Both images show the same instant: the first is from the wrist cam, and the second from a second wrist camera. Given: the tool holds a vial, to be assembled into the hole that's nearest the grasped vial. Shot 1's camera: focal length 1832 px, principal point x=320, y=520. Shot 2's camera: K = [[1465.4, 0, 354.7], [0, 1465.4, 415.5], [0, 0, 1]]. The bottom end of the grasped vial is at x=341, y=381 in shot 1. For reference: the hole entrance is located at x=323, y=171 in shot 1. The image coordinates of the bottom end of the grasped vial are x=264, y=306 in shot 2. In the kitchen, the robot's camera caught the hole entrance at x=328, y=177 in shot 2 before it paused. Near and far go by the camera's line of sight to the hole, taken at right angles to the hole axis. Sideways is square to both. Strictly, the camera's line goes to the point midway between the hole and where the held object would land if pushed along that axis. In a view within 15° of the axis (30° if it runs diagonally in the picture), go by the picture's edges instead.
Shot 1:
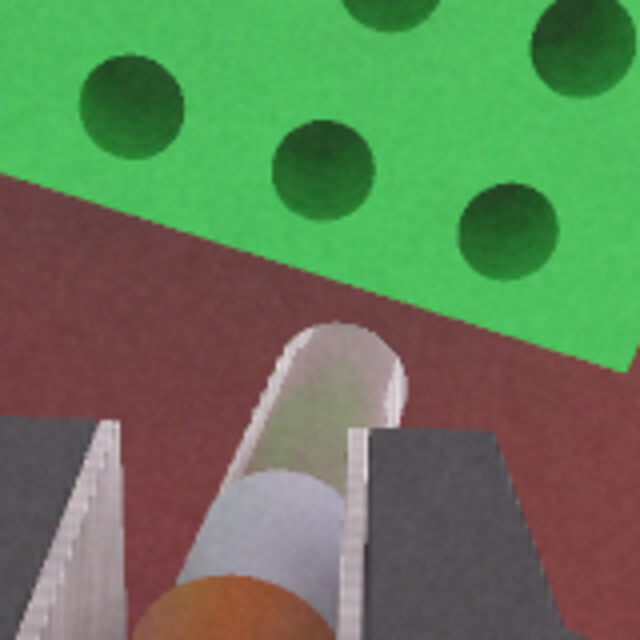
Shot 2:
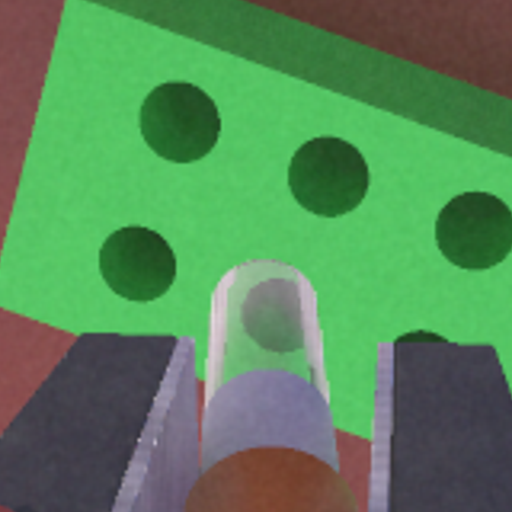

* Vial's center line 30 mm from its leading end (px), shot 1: x=278, y=558
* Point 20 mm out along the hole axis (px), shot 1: x=329, y=231
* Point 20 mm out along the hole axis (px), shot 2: x=308, y=218
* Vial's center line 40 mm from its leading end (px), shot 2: x=270, y=499
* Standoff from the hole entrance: 54.4 mm
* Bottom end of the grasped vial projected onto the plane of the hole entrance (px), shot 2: x=329, y=170
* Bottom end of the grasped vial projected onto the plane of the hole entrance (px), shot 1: x=322, y=179
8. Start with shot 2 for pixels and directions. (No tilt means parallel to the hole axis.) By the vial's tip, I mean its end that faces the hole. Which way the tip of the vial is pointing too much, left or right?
It points too much to the left.
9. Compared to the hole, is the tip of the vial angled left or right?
Left.
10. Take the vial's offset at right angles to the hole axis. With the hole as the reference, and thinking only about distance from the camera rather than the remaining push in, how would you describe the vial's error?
Closer to the camera than the target
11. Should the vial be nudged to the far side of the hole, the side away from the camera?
Yes
